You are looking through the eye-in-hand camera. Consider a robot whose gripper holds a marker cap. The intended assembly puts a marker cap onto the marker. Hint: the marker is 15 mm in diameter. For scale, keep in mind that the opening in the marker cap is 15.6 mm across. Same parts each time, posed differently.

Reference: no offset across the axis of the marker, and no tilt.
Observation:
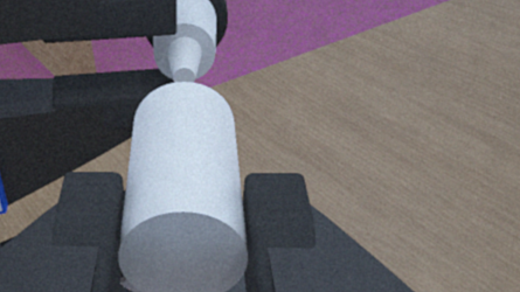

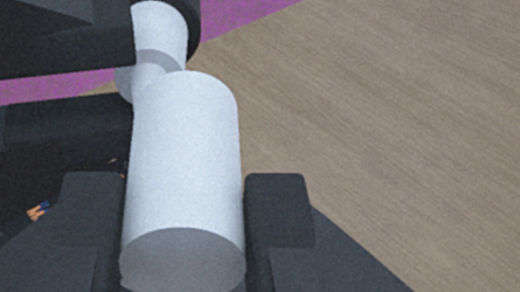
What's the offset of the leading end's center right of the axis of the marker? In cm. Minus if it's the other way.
0.71
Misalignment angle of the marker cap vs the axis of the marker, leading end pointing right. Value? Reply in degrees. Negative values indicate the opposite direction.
1
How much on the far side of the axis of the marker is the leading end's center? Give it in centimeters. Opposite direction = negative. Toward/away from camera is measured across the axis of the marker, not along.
-0.12
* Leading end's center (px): (186, 112)
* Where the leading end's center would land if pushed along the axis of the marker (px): (186, 111)

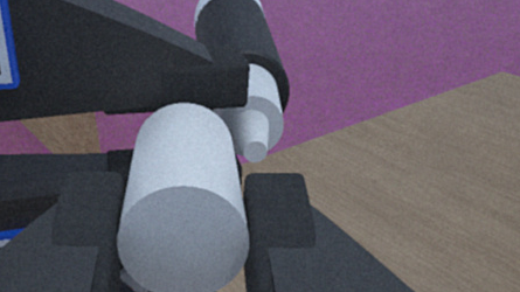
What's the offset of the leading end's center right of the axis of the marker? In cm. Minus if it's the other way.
-1.33
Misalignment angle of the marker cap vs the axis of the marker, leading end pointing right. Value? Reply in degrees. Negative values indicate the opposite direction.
-1
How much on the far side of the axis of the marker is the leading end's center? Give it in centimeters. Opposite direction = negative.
-0.25
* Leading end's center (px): (183, 150)
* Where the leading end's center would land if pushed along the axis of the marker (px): (183, 147)
